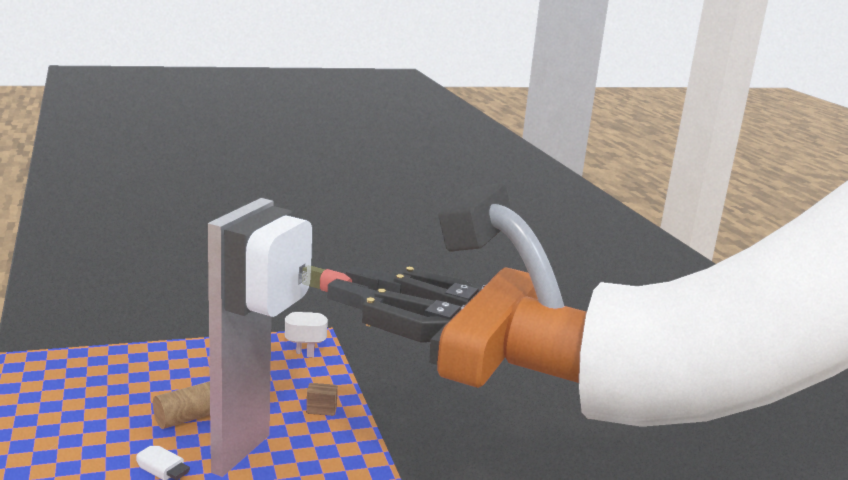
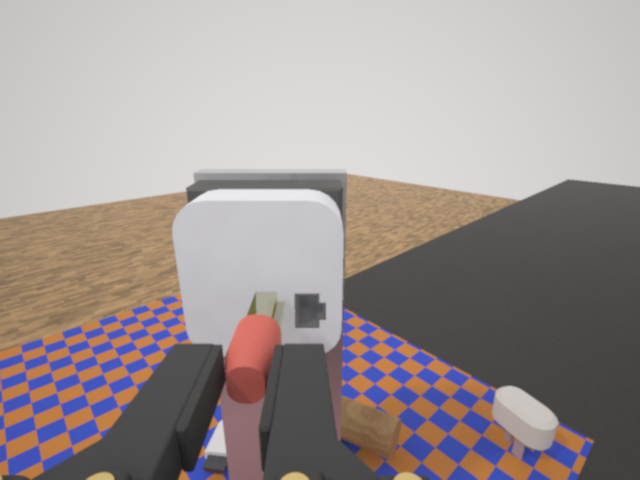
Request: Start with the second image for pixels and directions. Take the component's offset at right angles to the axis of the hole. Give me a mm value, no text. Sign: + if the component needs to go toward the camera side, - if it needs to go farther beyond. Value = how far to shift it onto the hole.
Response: -4.5
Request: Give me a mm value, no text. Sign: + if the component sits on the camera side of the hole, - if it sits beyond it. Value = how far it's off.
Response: 4.5
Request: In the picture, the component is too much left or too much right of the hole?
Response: Too much left
